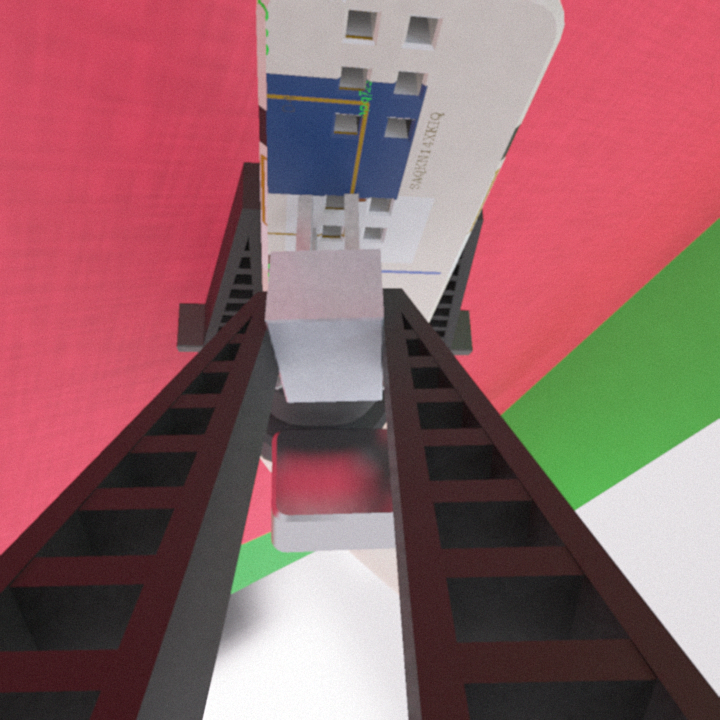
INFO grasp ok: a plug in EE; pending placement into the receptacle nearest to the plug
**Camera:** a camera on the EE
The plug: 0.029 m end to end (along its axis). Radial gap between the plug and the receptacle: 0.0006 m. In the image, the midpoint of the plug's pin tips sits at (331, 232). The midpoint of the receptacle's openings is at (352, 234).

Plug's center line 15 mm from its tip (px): (330, 295)
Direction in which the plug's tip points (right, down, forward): [-0.02, -0.85, 0.53]
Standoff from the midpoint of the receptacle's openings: 1.2 mm
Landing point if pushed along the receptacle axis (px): (331, 227)
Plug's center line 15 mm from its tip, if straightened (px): (334, 300)
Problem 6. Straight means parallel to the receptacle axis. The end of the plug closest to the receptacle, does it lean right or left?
It leans right.
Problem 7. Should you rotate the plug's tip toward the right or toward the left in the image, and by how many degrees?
Toward the left, 2°
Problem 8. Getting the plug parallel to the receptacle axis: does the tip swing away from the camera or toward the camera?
Toward
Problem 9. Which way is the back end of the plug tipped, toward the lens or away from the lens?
Toward the lens
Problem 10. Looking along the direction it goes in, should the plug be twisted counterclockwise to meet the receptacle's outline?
No.
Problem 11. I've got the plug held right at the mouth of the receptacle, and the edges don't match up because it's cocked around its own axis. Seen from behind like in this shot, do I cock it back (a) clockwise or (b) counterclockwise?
a
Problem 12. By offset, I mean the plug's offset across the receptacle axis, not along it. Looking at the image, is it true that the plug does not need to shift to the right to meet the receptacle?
No
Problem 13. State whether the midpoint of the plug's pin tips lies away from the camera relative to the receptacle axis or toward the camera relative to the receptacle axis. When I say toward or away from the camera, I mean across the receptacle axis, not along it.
Toward
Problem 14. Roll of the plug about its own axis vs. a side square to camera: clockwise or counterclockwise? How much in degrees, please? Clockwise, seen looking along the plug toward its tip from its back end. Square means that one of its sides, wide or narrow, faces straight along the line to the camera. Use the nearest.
Counterclockwise, 4 deg
